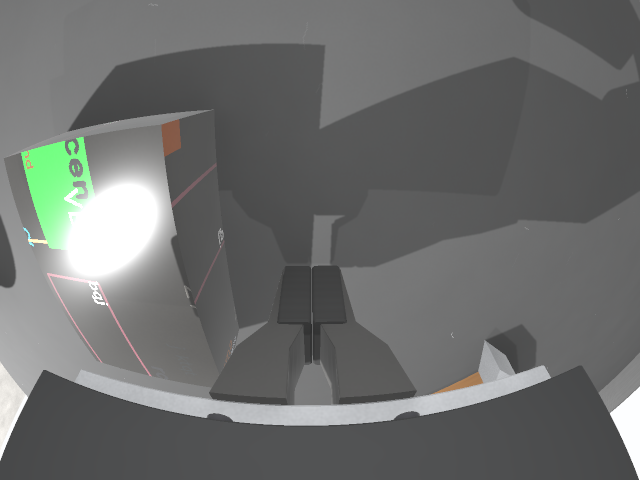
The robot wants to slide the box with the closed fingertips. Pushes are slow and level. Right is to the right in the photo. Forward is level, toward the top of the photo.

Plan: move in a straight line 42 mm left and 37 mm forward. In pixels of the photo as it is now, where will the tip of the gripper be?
[159, 184]

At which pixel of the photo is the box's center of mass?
[128, 263]

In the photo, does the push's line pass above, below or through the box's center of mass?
Above it

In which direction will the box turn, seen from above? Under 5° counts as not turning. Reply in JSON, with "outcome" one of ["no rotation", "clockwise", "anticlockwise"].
{"outcome": "anticlockwise"}

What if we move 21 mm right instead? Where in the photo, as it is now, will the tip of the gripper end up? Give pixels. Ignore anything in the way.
[375, 287]
